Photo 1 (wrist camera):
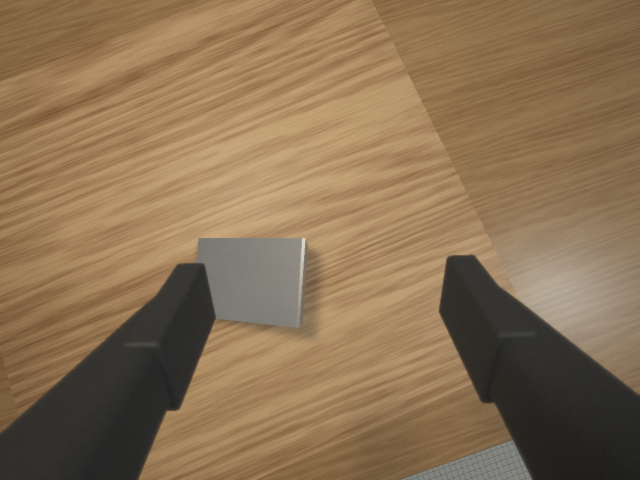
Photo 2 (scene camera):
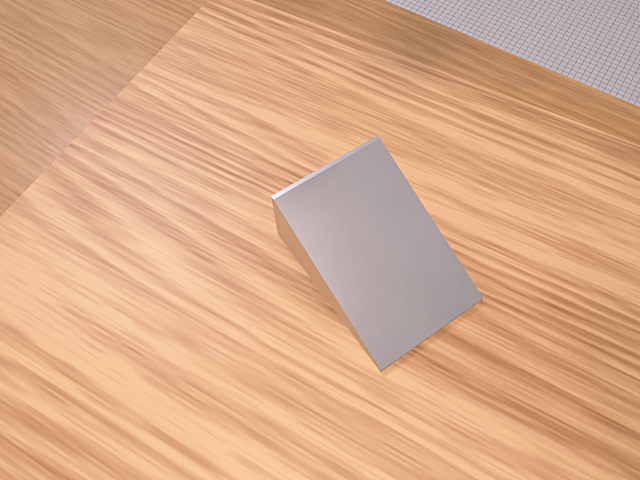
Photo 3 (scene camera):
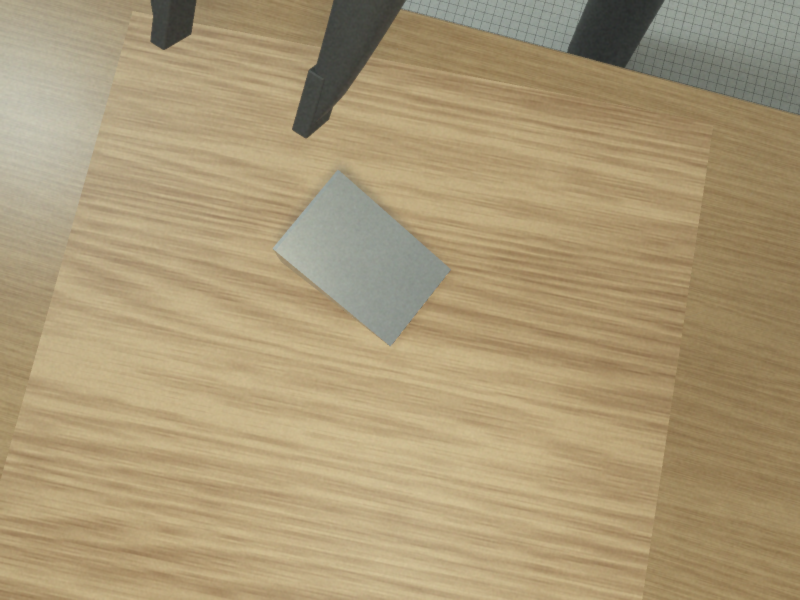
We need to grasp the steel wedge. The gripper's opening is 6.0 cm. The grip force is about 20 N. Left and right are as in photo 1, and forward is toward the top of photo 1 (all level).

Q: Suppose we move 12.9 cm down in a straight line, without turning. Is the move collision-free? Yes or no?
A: Yes
